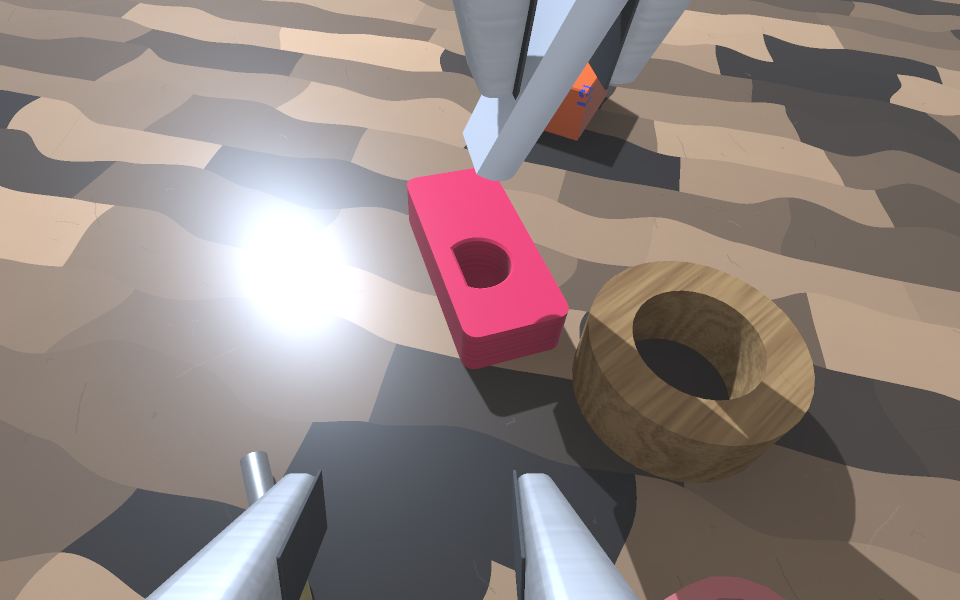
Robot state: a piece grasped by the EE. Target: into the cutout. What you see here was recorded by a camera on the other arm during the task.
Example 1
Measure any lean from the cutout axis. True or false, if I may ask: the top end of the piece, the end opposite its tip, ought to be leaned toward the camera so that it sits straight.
False

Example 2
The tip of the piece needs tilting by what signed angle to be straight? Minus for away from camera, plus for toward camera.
+3°

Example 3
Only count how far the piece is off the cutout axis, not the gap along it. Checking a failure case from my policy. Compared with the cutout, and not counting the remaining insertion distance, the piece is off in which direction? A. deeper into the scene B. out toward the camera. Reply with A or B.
A

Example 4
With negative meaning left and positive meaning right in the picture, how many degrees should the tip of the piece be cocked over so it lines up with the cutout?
21°

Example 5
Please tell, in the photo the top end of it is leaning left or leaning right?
right

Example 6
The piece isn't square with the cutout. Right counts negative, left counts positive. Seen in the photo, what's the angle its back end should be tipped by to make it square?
21°
